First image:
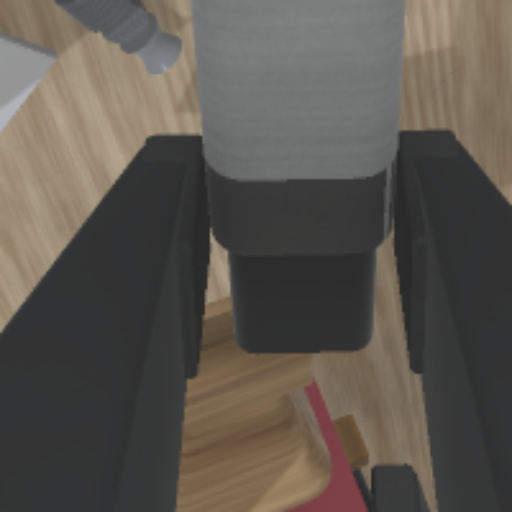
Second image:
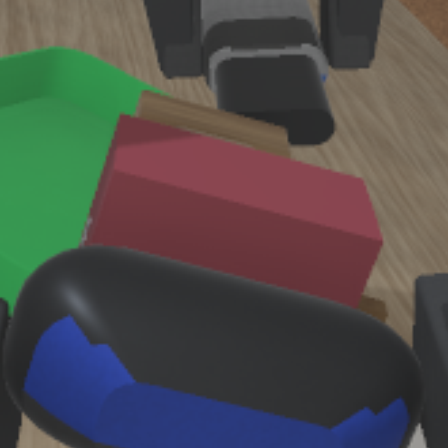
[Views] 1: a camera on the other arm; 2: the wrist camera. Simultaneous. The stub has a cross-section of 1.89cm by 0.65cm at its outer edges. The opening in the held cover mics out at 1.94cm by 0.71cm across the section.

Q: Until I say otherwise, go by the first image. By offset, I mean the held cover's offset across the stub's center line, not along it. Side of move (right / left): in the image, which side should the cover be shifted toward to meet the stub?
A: Right
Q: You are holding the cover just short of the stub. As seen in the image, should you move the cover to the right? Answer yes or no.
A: Yes
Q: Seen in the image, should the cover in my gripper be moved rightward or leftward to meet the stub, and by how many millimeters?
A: Rightward, 11.8 mm
